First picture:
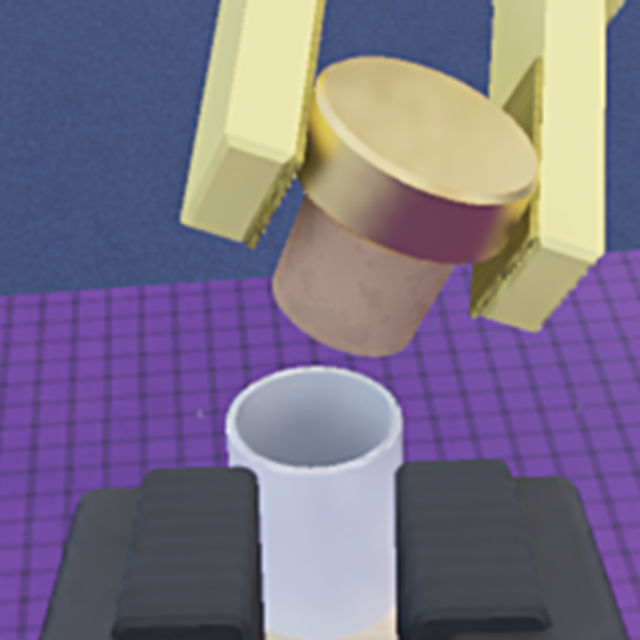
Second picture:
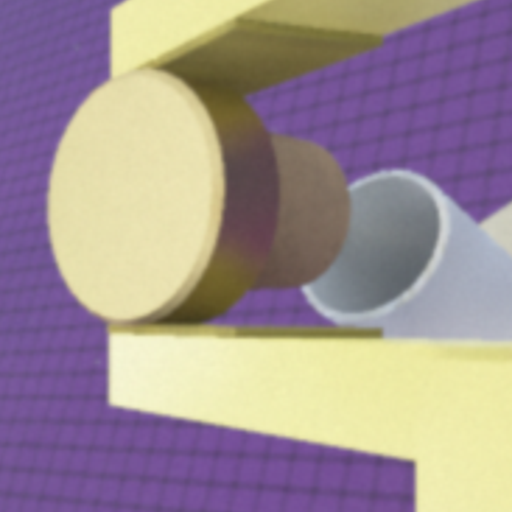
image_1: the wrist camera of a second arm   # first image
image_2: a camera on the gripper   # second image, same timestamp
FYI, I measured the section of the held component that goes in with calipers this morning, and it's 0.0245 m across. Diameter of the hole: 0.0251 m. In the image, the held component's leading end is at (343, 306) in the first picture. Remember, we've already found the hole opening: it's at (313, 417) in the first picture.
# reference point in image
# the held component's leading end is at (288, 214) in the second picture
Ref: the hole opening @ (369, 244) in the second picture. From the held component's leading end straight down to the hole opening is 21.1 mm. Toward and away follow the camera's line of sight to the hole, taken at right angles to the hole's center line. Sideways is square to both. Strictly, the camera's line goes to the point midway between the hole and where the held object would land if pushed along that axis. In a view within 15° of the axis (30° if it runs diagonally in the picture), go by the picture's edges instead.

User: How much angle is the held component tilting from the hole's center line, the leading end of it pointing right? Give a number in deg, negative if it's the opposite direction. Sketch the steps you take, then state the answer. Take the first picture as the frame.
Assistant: Leading end at (343, 306)
30 mm back along its center line: (421, 145)
If it were straight, that would be at (339, 130)
The difference has a component of 81.9 px right
At about 7.09 px/mm, that's 81.9 / 7.09 = 11.6 mm
Its tail end leans asin(11.6 / 30) = 23° that way, so its leading end points left
Answer: -23
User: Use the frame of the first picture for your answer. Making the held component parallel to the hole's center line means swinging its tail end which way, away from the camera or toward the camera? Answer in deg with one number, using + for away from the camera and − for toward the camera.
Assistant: 2
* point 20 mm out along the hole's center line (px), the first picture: (310, 313)
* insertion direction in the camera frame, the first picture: [0.04, 0.81, 0.59]
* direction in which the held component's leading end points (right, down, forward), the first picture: [-0.35, 0.74, 0.58]
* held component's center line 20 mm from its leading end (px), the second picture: (196, 205)
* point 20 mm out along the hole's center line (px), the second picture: (300, 188)
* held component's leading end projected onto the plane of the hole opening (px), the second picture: (363, 271)
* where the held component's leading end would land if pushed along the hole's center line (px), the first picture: (345, 416)
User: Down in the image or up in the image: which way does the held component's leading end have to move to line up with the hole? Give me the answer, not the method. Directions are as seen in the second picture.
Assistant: up
